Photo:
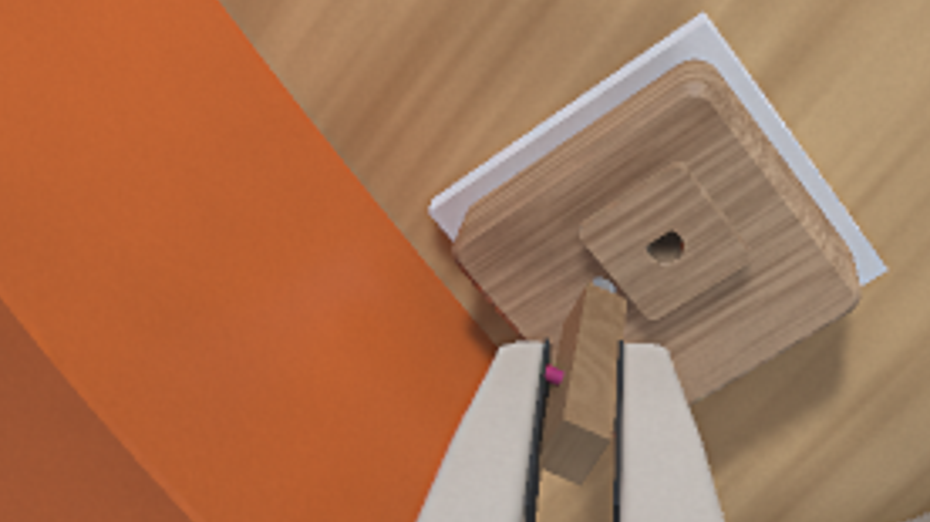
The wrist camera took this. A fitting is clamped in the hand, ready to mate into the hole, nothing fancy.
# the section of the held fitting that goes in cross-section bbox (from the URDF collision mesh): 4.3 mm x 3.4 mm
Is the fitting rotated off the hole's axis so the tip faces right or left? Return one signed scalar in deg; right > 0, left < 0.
0
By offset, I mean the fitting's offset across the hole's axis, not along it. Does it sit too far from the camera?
Yes.
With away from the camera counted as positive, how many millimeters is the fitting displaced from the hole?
7 mm
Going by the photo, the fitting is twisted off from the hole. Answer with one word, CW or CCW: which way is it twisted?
CCW
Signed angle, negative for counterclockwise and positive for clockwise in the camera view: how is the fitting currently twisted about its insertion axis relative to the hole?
-26°
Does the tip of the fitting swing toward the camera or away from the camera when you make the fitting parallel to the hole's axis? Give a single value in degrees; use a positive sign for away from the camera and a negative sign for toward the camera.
0
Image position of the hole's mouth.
(665, 246)
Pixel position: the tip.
(598, 292)
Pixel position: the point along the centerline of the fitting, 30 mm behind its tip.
(574, 438)
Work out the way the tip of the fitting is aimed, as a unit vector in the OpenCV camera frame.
[0.05, -0.32, 0.95]
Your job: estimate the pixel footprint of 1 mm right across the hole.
8.3
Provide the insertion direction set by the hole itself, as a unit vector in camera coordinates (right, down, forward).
[0.05, -0.32, 0.95]
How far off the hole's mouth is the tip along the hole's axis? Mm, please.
1 mm
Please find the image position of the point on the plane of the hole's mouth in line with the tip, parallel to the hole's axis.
(599, 288)
